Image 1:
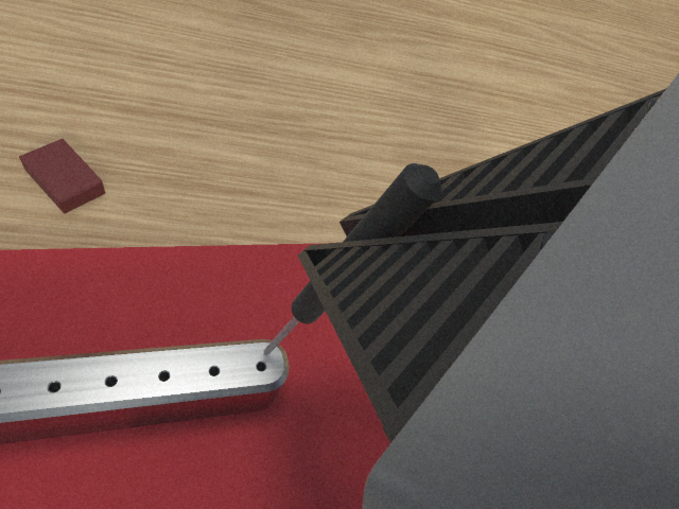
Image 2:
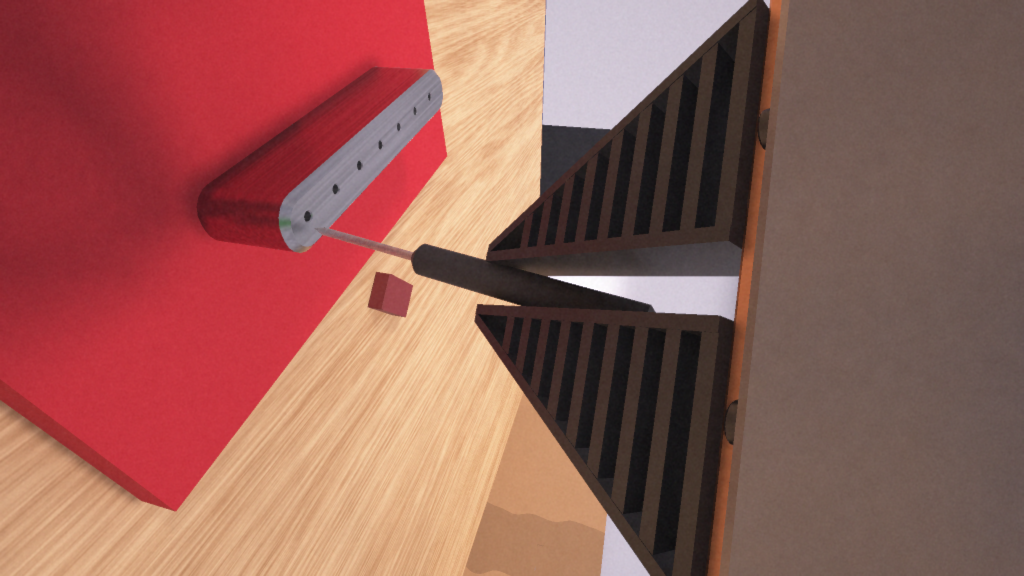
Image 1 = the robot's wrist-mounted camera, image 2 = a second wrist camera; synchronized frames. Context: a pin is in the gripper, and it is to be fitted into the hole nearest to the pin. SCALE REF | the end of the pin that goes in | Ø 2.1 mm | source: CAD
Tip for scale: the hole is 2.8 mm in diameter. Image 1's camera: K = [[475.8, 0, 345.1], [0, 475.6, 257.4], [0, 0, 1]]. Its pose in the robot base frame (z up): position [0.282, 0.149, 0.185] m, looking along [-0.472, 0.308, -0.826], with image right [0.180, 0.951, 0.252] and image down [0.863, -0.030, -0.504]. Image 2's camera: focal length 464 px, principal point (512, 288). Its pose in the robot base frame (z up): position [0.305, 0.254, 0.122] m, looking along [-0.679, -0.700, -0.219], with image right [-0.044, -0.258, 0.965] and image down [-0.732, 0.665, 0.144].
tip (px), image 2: (314, 228)
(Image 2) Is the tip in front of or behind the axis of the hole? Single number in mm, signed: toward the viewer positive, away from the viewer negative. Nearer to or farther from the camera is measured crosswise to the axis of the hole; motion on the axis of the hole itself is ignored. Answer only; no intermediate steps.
-1.2
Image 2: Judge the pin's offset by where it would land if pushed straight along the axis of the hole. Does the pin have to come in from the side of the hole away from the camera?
Yes
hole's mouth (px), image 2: (308, 216)
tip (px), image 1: (263, 355)
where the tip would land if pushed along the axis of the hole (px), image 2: (310, 228)
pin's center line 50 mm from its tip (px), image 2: (475, 274)
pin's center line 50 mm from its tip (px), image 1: (329, 283)
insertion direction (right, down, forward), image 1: [-0.25, 0.50, 0.83]
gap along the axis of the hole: 1.4 mm
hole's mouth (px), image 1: (261, 366)
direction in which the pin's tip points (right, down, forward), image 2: [-0.90, -0.26, 0.36]
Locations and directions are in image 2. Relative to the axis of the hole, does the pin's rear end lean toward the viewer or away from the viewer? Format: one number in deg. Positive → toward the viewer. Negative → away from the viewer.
9
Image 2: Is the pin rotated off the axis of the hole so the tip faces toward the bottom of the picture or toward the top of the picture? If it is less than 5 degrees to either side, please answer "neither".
up
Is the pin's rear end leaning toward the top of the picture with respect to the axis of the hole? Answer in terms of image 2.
no
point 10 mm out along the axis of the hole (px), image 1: (265, 355)
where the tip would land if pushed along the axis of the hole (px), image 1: (263, 356)
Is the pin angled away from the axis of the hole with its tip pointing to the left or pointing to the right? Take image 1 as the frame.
left
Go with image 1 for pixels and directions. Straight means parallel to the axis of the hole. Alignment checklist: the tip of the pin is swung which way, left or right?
left
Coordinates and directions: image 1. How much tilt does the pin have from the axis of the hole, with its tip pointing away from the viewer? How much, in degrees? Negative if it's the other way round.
-4
